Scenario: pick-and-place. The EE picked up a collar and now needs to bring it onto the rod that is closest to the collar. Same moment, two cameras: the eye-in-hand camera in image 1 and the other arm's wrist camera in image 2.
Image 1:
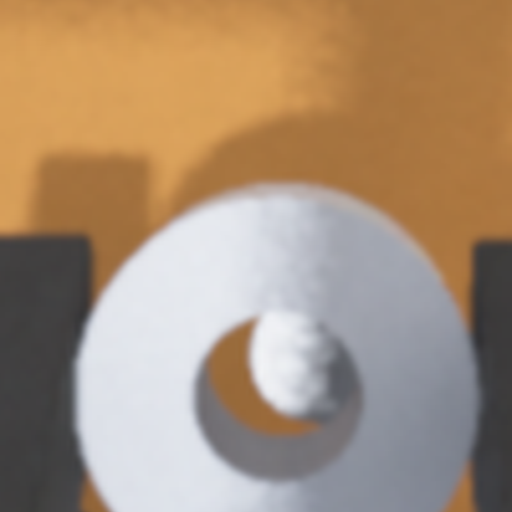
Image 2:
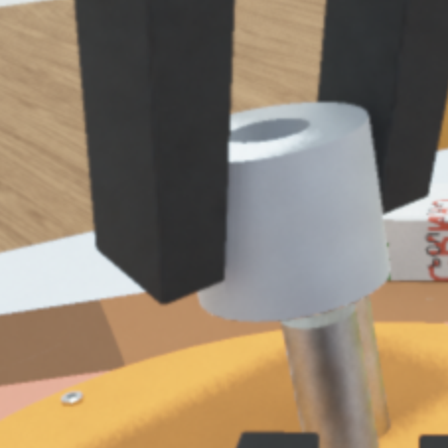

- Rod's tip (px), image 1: [323, 354]
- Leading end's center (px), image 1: [283, 360]
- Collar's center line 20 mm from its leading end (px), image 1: [277, 396]
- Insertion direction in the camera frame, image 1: [0.02, -0.07, 1.00]
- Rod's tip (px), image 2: [317, 312]
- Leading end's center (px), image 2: [295, 284]
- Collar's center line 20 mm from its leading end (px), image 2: [268, 136]
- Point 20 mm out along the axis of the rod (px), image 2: [291, 169]
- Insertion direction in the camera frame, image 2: [0.14, 0.88, 0.46]
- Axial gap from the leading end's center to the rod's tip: 5.1 mm
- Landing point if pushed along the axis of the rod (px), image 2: [301, 319]
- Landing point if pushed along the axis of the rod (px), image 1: [285, 352]

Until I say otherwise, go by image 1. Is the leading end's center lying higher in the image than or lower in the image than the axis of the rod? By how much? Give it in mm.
Higher, 0.1 mm

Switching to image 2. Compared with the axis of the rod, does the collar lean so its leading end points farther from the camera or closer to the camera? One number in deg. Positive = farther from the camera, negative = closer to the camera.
0

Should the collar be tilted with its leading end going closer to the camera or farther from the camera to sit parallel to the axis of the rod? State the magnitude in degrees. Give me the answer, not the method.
0°

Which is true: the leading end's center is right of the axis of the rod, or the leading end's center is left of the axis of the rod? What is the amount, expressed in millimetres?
Left, 2.3 mm
